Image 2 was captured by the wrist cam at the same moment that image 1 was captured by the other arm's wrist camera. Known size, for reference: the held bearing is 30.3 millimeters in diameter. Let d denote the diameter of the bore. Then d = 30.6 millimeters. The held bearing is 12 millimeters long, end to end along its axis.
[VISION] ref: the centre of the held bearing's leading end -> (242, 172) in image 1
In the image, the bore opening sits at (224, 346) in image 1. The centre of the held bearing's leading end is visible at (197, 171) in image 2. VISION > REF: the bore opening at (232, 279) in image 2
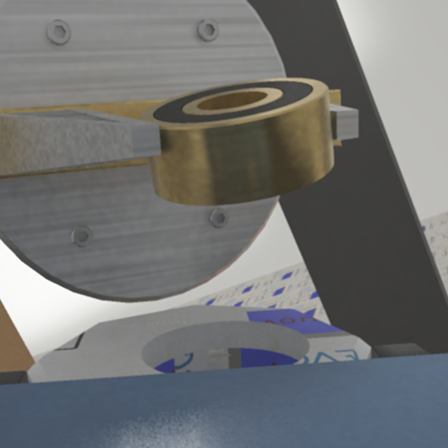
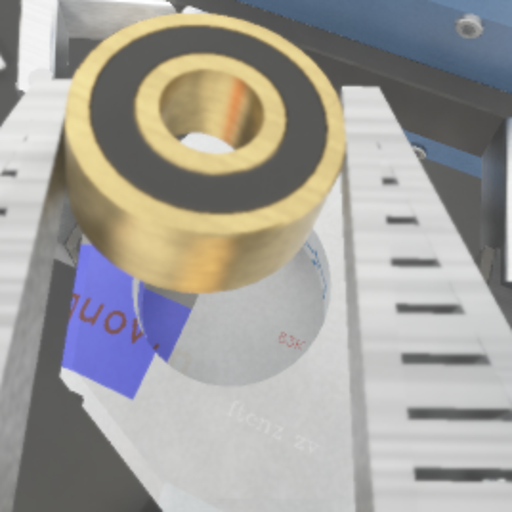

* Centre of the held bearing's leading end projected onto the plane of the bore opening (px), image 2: (208, 260)
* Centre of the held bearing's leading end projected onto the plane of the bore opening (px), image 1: (250, 347)
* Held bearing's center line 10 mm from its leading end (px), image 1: (233, 112)
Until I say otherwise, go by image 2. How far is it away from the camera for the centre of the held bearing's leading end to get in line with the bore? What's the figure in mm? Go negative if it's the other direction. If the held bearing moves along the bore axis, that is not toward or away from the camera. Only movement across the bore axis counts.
-3
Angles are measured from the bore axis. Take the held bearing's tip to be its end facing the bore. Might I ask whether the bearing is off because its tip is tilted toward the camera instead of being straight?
Yes
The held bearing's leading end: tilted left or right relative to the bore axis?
Left
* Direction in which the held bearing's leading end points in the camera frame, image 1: [0.17, 0.88, 0.45]
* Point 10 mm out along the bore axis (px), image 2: (231, 256)
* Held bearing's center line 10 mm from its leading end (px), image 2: (209, 120)
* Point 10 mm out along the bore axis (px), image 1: (221, 293)
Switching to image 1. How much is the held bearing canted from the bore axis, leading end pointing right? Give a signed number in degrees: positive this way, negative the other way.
+5.5
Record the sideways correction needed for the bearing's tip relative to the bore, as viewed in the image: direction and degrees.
Left, 5.5°
